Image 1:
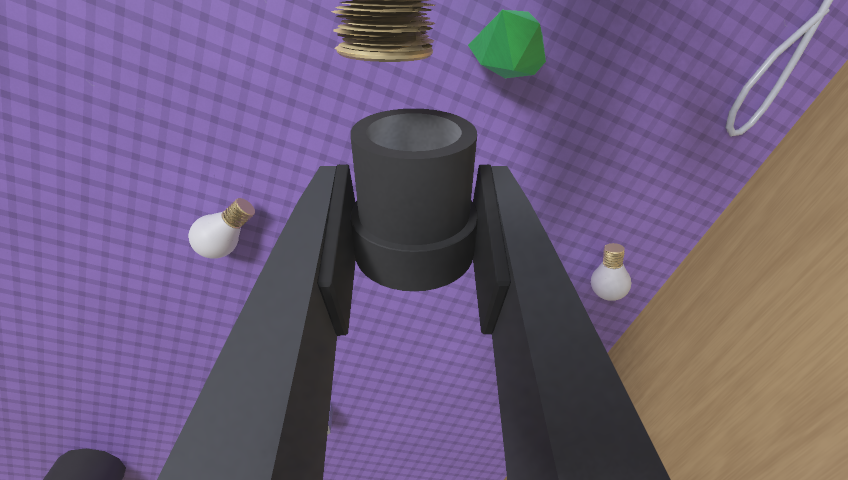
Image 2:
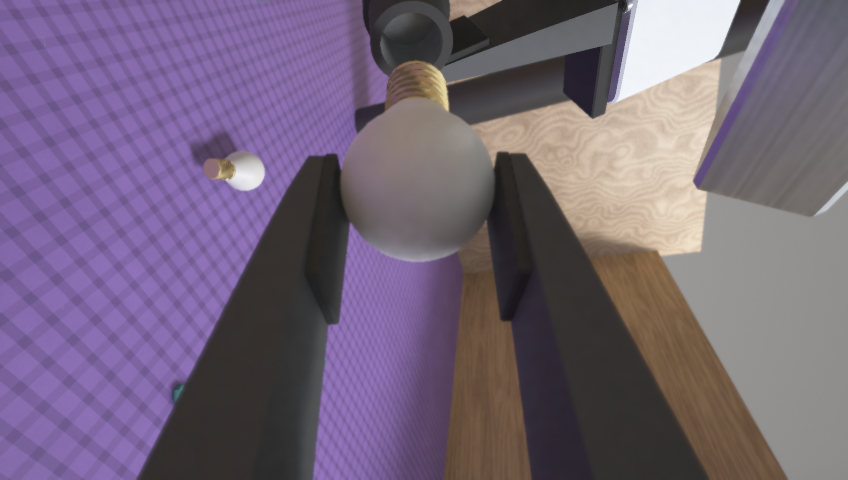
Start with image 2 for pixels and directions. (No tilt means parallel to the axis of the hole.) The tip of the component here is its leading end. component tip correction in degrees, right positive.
-5

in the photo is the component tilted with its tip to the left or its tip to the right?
right

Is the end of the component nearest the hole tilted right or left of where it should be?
right

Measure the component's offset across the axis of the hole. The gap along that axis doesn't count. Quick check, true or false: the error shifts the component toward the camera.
False

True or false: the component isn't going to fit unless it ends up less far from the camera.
True
